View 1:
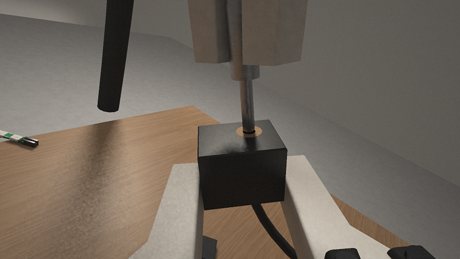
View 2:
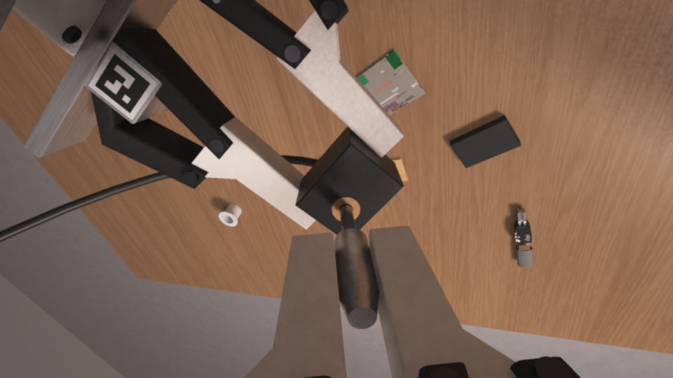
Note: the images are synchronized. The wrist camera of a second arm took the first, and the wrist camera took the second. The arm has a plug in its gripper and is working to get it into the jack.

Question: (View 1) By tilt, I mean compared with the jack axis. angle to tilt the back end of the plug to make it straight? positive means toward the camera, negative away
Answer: +2°
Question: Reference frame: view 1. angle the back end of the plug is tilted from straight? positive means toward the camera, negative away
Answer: -2°
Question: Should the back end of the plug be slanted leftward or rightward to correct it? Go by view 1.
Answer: It should be slanted rightward.
